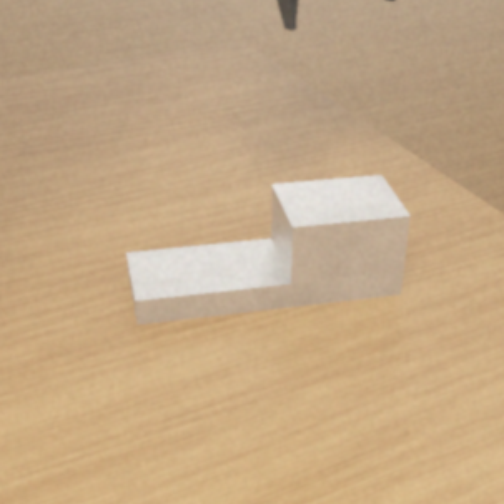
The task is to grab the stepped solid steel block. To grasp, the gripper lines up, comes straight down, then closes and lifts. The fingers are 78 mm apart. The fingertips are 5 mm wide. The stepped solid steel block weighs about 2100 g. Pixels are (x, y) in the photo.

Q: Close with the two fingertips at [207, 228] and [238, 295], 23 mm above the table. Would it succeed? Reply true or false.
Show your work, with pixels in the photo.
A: Way in: clear.
Between the pads: nothing. They close 6 mm short of it.
Answer: false
